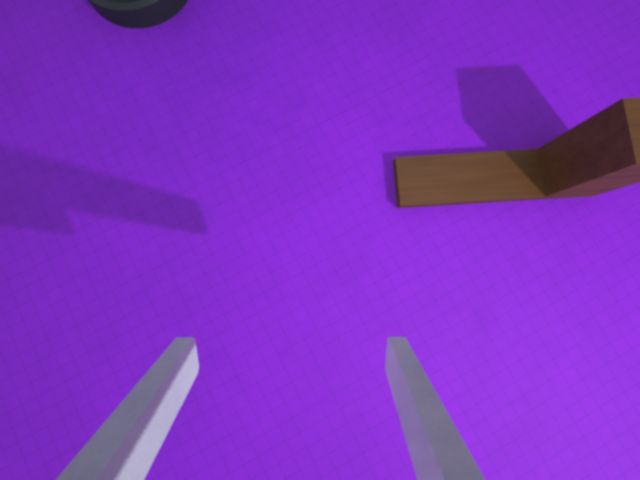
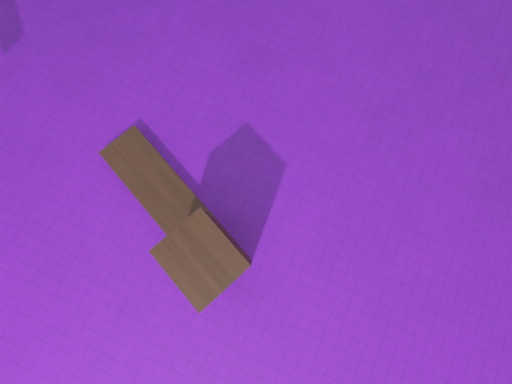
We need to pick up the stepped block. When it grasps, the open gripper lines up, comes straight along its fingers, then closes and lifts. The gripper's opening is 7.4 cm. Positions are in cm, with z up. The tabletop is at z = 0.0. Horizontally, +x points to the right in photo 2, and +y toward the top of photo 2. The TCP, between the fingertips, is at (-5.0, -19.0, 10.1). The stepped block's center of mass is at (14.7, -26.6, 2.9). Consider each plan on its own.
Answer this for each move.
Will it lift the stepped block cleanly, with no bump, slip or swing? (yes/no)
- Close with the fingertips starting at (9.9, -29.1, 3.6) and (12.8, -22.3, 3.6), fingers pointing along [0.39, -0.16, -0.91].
no
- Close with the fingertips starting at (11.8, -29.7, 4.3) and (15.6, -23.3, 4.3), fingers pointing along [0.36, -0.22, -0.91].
no
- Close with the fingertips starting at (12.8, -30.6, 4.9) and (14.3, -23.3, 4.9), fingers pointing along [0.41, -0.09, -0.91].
no
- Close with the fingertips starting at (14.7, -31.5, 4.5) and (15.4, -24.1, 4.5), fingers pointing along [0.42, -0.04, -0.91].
yes
